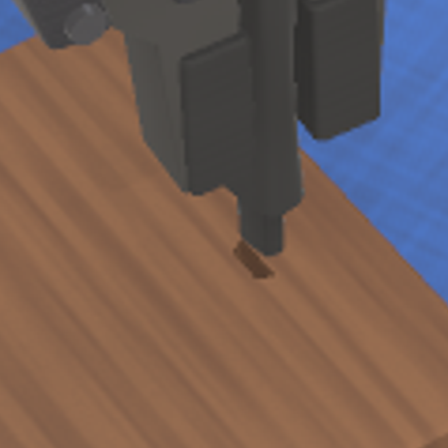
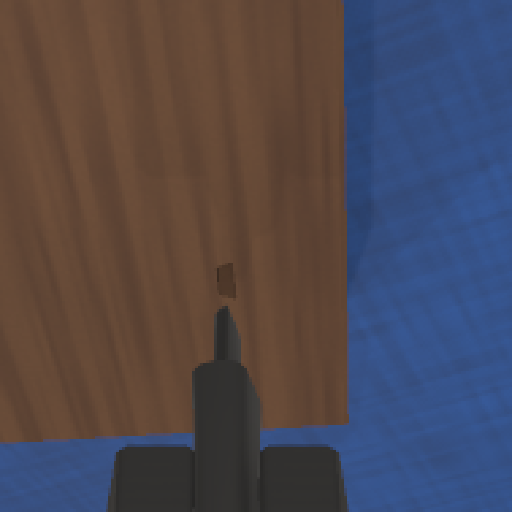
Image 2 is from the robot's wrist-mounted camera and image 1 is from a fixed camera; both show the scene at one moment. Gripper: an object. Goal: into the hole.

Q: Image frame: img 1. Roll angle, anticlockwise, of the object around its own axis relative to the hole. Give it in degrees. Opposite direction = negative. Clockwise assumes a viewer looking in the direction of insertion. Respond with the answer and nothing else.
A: +11
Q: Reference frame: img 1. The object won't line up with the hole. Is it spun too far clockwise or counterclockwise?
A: It's spun 11° too far counterclockwise.
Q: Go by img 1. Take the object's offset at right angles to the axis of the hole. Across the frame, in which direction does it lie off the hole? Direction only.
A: right
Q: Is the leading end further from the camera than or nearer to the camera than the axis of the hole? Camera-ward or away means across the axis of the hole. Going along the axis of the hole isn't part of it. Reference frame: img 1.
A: Nearer
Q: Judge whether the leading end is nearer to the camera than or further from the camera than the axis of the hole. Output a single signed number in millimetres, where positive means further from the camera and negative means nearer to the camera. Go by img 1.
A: -1.6
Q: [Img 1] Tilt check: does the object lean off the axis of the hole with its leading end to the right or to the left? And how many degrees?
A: 0°
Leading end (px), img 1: (259, 244)
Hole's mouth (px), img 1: (251, 261)
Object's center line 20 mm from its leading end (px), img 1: (254, 131)
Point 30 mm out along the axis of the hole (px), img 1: (244, 91)
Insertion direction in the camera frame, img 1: [0.08, 0.73, 0.68]
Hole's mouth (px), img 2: (226, 281)
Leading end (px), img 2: (227, 319)
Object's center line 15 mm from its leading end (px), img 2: (227, 414)
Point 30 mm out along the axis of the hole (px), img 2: (226, 475)
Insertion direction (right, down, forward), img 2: [0.00, -0.82, 0.58]
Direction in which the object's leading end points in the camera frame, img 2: [0.00, -0.82, 0.58]
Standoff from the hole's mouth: 4.9 mm
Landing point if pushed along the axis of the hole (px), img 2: (227, 291)
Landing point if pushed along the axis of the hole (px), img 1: (260, 271)
